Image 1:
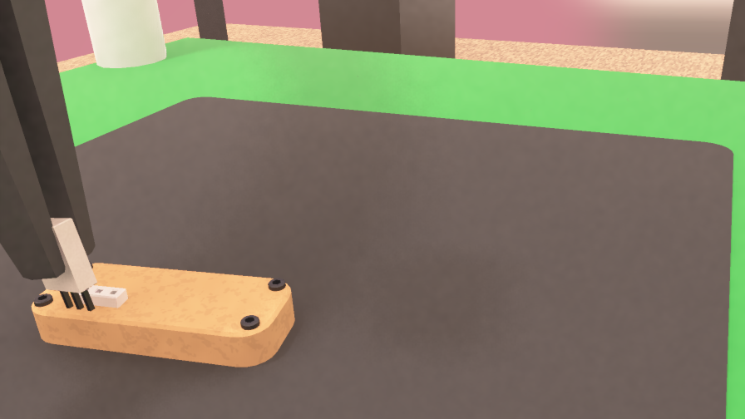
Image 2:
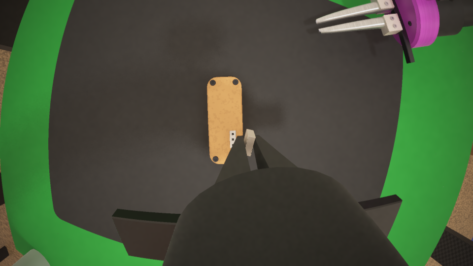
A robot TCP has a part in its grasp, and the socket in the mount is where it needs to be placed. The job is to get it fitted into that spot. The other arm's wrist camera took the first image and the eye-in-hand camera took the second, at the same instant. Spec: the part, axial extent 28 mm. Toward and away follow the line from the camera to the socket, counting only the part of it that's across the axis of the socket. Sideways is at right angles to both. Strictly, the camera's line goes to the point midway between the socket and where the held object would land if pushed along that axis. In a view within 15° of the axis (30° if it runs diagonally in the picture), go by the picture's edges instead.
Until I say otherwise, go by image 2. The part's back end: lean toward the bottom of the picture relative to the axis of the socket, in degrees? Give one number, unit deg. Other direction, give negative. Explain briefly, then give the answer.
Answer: Tip at (247, 135)
20 mm back along its center line: (248, 143)
If it were straight, that would be at (249, 138)
The difference has a component of 4.2 px toward the bottom of the picture
At about 1.21 px/mm, that's 4.2 / 1.21 = 3.5 mm
Its back end leans asin(3.5 / 20) = 10° that way, so its tip points toward the top of the picture
Answer: 10
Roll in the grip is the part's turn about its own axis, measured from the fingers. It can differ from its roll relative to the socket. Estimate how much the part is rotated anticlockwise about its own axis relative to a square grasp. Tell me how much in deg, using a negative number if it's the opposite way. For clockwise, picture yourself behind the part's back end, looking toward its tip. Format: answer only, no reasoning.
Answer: -15
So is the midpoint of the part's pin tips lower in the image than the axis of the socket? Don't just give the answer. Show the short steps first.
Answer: Tip at (247, 135), socket at (233, 139)
Gap along the axis ≈ 2.1 mm
Pushed straight in, it lands at (246, 135)
Its miss has a component of 3.9 px toward the top of the picture
Scale that way ≈ 1.08 px/mm
Offset = 3.9 / 1.08 = 3.6 mm
Answer: no
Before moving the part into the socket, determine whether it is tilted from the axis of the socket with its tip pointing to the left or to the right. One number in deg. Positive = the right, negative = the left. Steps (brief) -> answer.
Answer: Tip at (247, 135)
20 mm back along its center line: (248, 143)
If it were straight, that would be at (249, 138)
The difference has a component of 1.0 px to the left
At about 1.22 px/mm, that's 1.0 / 1.22 = 0.8 mm
Its back end leans asin(0.8 / 20) = 2° that way, so its tip points to the right
Answer: 2
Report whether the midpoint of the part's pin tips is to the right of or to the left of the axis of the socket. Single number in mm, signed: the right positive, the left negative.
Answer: 12.8
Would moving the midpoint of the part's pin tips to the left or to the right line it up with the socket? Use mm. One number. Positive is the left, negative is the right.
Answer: 12.8
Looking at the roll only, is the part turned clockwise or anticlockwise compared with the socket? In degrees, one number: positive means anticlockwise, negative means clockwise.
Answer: -15
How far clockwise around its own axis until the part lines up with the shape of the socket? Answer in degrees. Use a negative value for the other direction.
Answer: -15
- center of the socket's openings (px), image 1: (98, 290)
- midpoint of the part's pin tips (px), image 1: (80, 308)
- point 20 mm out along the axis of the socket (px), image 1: (83, 234)
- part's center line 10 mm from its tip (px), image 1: (68, 278)
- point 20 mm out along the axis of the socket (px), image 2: (234, 142)
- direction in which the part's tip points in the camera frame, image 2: [-0.01, -0.28, 0.96]
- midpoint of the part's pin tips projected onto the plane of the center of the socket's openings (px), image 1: (82, 314)
